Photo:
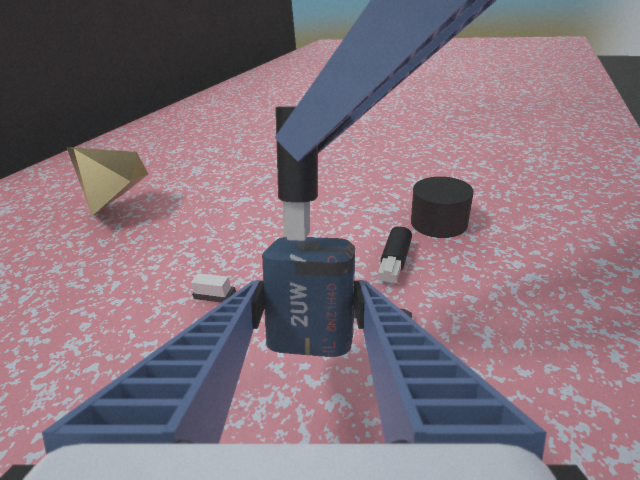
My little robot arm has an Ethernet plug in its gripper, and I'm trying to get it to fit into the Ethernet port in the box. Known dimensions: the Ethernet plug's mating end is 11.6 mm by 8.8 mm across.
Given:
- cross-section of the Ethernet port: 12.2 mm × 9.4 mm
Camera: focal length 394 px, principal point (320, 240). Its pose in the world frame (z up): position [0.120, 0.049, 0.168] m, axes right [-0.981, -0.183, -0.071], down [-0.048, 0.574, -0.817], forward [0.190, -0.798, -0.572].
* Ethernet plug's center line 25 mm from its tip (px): (298, 171)
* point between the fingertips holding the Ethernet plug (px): (294, 149)
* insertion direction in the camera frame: [0.00, 0.97, 0.26]
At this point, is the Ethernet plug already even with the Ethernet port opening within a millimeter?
no
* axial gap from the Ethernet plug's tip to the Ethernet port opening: 4.7 mm
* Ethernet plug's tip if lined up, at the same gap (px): (309, 234)
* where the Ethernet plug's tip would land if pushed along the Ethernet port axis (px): (299, 247)
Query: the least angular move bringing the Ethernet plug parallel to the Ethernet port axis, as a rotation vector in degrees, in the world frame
[3, 1, 0]
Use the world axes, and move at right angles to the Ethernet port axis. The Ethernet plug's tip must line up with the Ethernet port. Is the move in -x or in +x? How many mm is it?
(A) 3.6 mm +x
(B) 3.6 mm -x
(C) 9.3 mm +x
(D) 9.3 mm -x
B
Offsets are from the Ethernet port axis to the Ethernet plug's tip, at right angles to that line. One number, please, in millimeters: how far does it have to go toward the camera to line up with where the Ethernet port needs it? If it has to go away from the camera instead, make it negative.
-2.6 mm
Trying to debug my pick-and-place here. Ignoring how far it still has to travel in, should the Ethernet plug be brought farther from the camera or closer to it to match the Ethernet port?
Farther
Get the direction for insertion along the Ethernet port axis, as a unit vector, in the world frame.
[0.00, 0.35, -0.94]
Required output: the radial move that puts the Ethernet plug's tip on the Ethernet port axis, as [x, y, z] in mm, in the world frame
[-3.6, -3.4, -1.2]
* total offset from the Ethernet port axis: 5.0 mm
